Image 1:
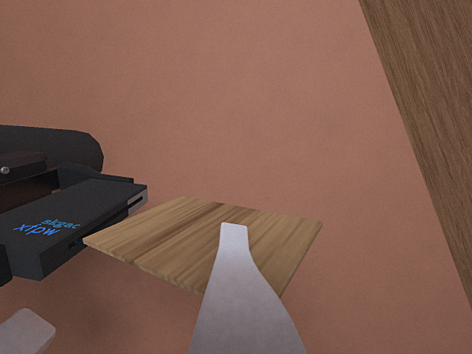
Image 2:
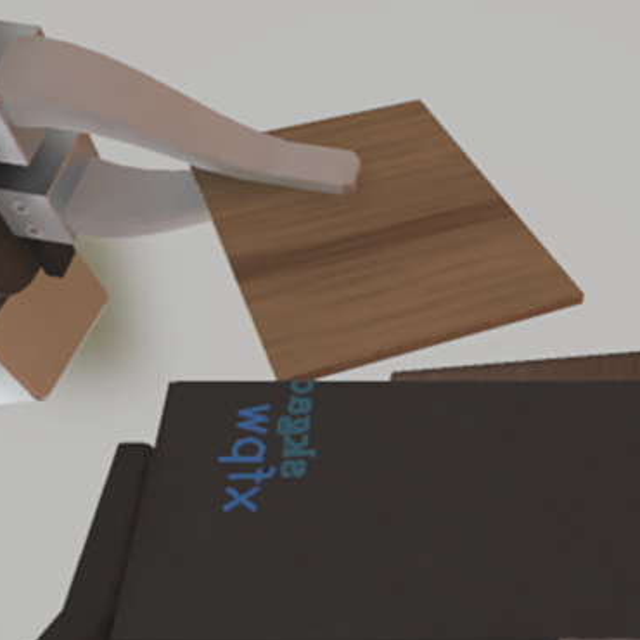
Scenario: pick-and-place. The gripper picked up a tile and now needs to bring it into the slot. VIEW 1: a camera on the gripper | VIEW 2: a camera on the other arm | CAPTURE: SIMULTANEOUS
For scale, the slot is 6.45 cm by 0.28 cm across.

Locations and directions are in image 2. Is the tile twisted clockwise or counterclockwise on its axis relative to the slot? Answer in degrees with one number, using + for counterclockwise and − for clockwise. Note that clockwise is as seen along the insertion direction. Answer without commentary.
0

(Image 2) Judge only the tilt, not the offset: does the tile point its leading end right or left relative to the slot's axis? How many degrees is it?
22° right

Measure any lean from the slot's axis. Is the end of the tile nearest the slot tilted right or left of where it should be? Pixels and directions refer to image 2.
right

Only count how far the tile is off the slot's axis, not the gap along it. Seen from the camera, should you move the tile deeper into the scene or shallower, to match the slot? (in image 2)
Shallower

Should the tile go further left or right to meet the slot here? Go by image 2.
right

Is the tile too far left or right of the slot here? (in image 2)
left

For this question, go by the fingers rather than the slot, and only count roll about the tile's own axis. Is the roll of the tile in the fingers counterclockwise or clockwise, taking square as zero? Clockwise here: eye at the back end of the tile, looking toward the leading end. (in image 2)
Counterclockwise

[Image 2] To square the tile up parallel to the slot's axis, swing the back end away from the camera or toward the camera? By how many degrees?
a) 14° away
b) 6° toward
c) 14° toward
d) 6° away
b

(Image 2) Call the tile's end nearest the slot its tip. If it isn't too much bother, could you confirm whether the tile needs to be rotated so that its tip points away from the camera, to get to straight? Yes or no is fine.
Yes
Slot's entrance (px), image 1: [113, 217]
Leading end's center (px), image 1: [141, 215]
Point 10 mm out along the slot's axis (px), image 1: [128, 219]
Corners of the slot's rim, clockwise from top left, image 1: [68, 245], [142, 195], [142, 199], [68, 250]
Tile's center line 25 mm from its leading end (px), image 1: [173, 223]
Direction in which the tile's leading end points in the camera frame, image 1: [-0.85, -0.10, 0.52]
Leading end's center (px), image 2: [438, 340]
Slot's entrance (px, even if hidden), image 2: [446, 401]
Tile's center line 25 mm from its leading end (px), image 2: [393, 268]
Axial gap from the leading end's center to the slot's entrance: 18.7 mm
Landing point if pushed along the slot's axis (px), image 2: [439, 418]
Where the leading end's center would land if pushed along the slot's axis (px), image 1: [111, 210]
